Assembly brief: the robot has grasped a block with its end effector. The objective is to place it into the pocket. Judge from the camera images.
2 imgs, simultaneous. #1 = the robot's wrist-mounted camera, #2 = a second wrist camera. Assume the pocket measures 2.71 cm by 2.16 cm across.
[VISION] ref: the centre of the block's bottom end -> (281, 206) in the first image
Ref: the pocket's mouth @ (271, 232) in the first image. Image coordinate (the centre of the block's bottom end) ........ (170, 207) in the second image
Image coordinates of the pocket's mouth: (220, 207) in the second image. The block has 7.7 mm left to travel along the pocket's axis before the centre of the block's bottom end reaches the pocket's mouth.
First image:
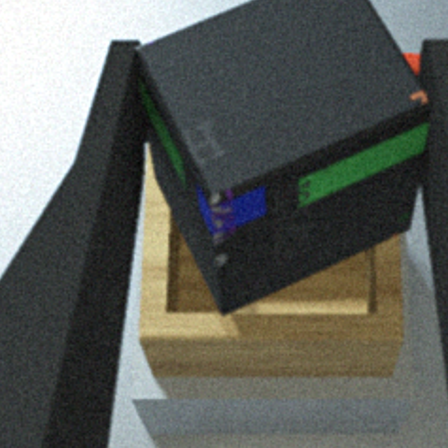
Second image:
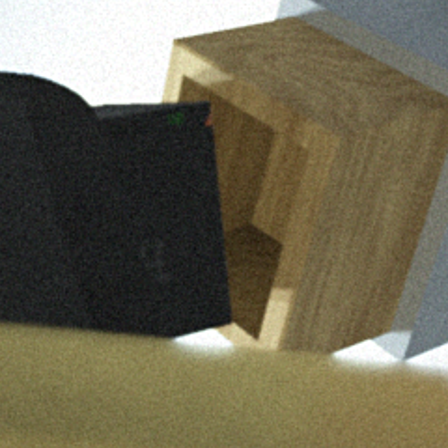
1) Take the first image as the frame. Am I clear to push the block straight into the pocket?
No. Tilt the block's back end 5° nearer to the camera, pivoting on its leading end. Turn it 26° clockwise, as seen from its back end. Move the block 1.3 mm to the left and 0.9 mm nearer to the camera. Then guide it straight in.
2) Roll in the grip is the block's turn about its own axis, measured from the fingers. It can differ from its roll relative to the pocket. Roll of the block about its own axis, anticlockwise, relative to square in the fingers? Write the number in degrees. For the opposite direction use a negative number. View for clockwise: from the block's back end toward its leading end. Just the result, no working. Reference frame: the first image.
26
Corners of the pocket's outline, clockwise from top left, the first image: (171, 156), (372, 156), (377, 313), (165, 313)
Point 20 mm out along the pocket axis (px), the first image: (270, 179)
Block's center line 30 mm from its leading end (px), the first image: (281, 92)
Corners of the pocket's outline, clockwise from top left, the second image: (182, 73), (308, 150), (258, 342), (145, 255)
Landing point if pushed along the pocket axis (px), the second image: (217, 194)
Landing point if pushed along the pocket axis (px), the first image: (281, 226)
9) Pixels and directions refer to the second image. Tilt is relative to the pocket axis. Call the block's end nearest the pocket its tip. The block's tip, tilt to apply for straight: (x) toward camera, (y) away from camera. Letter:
y
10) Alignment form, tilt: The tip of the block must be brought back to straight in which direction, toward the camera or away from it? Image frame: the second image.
The tip must be brought back 4° away from the camera.
